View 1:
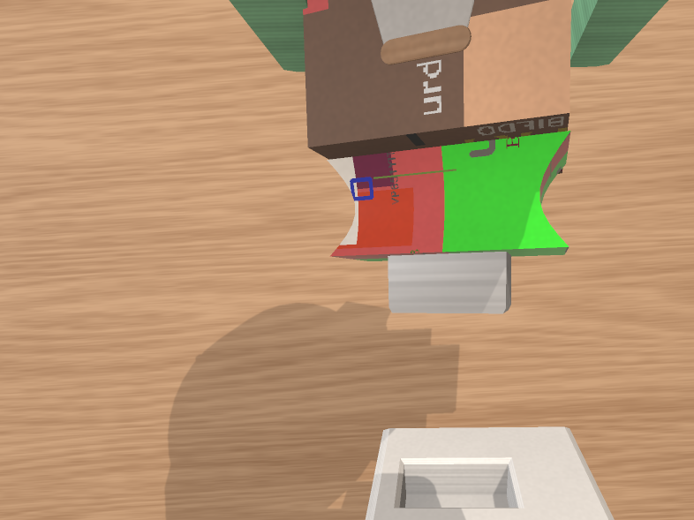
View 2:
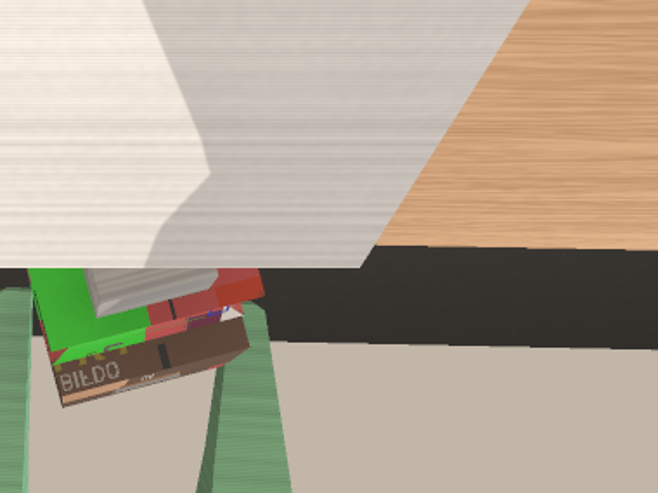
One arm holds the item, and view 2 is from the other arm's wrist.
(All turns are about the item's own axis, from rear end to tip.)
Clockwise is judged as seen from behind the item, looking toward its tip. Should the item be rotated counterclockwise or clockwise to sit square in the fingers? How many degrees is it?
counterclockwise, 18 degrees
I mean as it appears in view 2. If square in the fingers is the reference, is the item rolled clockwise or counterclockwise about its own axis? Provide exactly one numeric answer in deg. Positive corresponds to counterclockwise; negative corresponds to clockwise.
+18
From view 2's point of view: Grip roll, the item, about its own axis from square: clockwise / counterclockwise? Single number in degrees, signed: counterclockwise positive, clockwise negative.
+18
